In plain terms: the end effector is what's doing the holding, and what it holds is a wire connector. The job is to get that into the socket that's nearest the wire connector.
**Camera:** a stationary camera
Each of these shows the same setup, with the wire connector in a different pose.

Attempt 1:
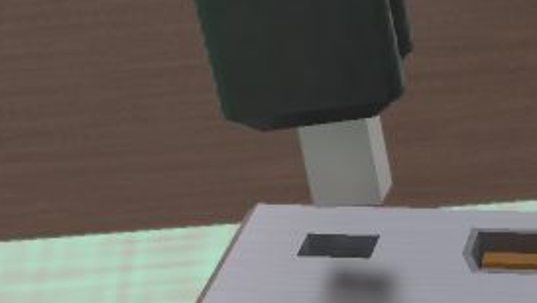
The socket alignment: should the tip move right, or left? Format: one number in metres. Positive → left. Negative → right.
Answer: 0.0020
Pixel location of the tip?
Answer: [354, 197]
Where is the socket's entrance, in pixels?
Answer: [338, 245]
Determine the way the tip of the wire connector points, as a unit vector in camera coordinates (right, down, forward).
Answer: [0.14, 0.86, 0.49]

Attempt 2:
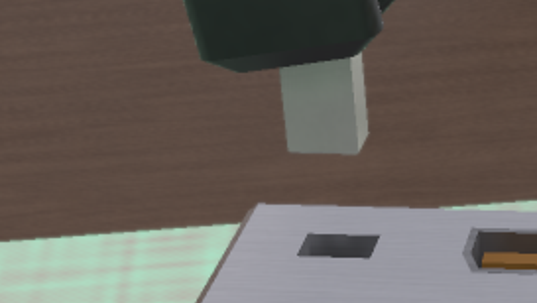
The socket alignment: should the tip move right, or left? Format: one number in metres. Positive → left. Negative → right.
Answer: 0.0000
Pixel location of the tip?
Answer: [328, 145]
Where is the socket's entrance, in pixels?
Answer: [338, 245]
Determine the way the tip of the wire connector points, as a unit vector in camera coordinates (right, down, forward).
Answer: [0.04, 0.86, 0.51]

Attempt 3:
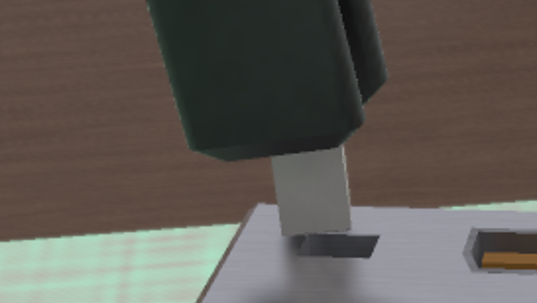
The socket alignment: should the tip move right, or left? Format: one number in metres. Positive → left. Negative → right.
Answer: -0.0019
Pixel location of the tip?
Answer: [317, 224]
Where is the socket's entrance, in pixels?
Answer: [338, 245]
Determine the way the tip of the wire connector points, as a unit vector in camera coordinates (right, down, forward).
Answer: [0.06, 0.83, 0.55]
